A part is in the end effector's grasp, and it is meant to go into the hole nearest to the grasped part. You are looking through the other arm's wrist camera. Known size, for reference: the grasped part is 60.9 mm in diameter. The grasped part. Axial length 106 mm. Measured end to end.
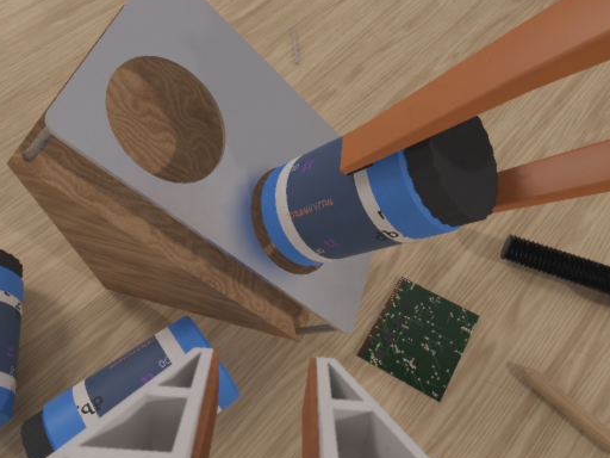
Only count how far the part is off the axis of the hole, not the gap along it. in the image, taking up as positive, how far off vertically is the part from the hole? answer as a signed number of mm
+1.7 mm
